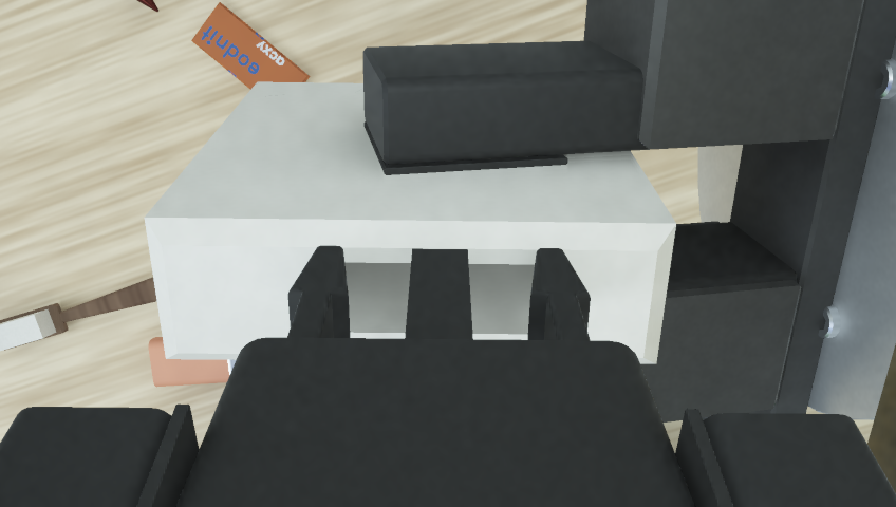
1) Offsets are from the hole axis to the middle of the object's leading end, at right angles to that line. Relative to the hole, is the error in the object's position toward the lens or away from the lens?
Toward the lens
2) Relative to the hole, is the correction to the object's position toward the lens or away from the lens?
Away from the lens
